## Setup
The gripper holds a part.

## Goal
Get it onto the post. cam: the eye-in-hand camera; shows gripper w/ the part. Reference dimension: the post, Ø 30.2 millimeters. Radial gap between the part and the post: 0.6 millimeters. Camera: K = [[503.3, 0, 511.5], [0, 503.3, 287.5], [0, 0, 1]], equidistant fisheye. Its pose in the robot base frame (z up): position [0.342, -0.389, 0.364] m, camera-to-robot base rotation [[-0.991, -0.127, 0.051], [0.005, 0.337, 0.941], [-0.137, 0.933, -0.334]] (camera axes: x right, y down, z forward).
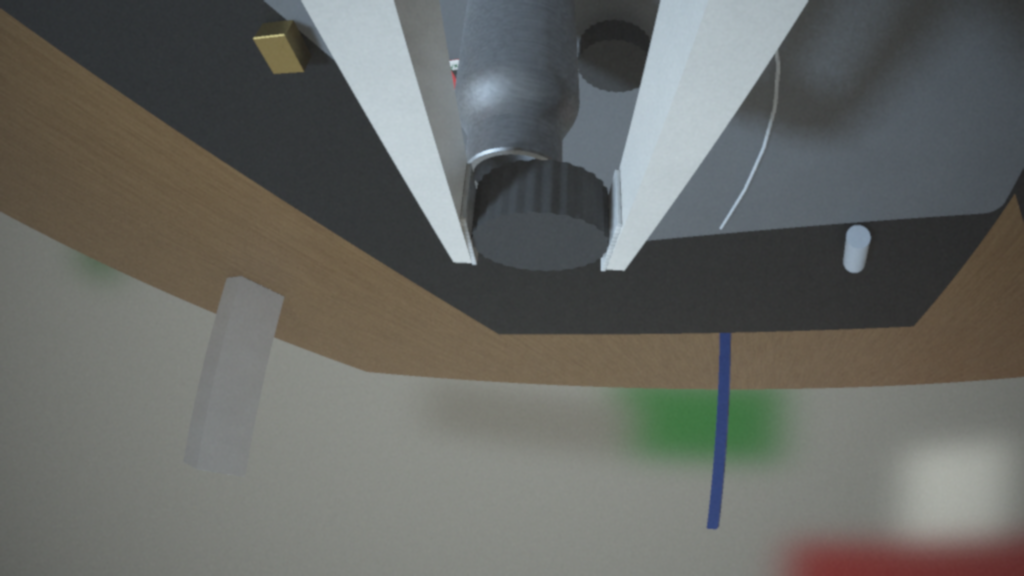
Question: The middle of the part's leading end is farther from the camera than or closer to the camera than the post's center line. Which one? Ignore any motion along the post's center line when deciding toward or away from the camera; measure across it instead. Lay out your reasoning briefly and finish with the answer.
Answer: Leading end at (542, 196), post at (513, 176)
Gap along the axis ≈ 14.5 mm
Pushed straight on, it lands at (542, 151)
Its miss has a component of 25.8 px closer to the camera
Scale that way ≈ 1.8 px/mm
Offset = 25.8 / 1.8 = 14.3 mm
=> Closer

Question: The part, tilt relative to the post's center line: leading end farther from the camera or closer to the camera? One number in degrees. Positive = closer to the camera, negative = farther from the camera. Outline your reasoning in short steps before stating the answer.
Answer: Leading end at (542, 196)
10 mm back along its center line: (540, 229)
If it were straight, that would be at (541, 229)
The difference has a component of 0.4 px closer to the camera
At about 1.62 px/mm, that's 0.4 / 1.62 = 0.2 mm
Its tail end leans asin(0.2 / 10) = 1° that way, so its leading end points farther from the camera
=> -1

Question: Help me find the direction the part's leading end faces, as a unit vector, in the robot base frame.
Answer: [0.07, 0.00, -1.00]

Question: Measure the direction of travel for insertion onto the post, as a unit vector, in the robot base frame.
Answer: [0.10, -0.03, -0.99]

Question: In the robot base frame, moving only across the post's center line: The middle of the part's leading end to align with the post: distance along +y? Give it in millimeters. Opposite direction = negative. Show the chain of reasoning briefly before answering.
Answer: Move right ≈ -8.4 mm, along [-1.00, -0.01, -0.10]
Move farther from the camera ≈ 14.4 mm, along [0.00, 1.00, -0.03]
y: -8.4 × -0.01 + 14.4 × 1.0 = 14.5 mm
=> 14.5

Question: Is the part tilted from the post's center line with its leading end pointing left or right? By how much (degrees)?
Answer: 1° right
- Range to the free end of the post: 15.5 cm
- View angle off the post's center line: 59°
